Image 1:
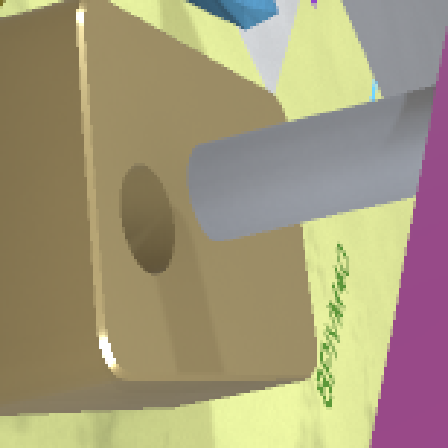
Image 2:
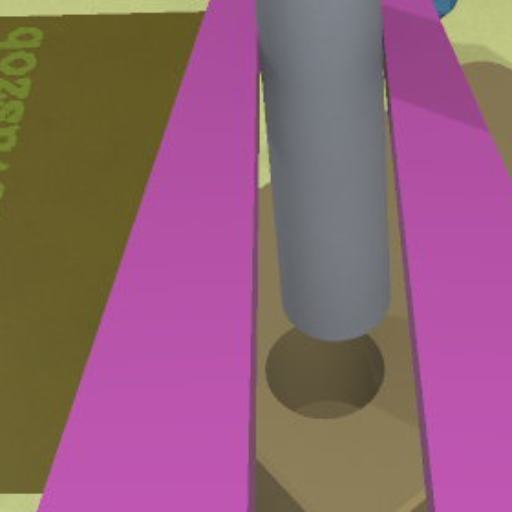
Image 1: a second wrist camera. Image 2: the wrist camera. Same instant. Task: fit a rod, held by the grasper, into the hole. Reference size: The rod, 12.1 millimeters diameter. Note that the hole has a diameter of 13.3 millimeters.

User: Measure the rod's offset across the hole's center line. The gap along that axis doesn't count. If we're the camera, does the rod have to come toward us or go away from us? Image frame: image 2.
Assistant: toward us

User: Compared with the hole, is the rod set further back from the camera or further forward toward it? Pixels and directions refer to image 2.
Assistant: Further back

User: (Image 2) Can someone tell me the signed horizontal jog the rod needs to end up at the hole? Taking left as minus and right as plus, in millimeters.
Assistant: -2 mm

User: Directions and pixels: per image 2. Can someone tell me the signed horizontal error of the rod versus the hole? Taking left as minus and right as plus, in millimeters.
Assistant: +2 mm

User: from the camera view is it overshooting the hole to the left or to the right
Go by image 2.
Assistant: to the right
